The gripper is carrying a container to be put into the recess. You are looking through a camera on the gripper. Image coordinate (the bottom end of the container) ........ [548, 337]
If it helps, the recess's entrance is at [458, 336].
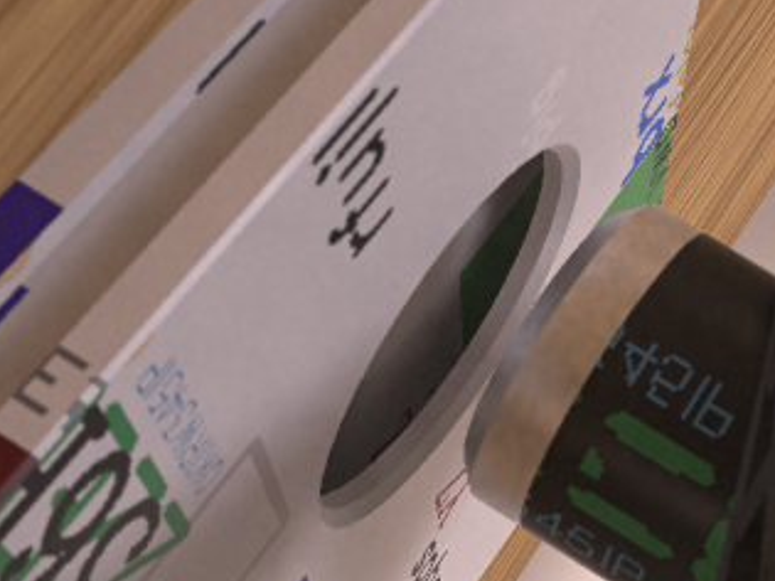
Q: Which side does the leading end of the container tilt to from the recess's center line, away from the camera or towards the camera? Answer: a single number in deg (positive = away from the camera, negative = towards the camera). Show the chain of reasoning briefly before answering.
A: If it were straight, the container would be seen about 79° from end-on
It's seen about 79° from end-on
Its rear end leans 79 - 79 = 0°
So: 0

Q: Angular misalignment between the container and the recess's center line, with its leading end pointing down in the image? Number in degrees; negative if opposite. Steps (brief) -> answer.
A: Leading end at [548, 337]
10 mm back along its center line: [651, 401]
If it were straight, that would be at [651, 400]
The difference has a component of 0.5 px down in the image
At about 12.38 px/mm, that's 0.5 / 12.38 = 0.0 mm
Its rear end leans asin(0.0 / 10) = 0° that way
So: 0

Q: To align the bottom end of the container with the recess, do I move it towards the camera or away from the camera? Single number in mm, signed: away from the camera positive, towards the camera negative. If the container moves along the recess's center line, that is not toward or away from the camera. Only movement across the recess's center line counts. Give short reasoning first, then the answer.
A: Leading end at [548, 337], recess at [458, 336]
Gap along the axis ≈ 6.8 mm
Pushed straight in, it lands at [479, 295]
Its miss has a component of 4.7 px towards the camera
Scale that way ≈ 2.97 px/mm
Offset = 4.7 / 2.97 = 1.6 mm
So: 1.6

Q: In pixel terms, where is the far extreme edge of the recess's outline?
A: [498, 357]

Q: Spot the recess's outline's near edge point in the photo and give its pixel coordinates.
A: [407, 308]

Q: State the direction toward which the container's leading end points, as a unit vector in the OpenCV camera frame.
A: [-0.85, -0.51, 0.10]

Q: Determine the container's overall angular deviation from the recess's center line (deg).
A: 0°
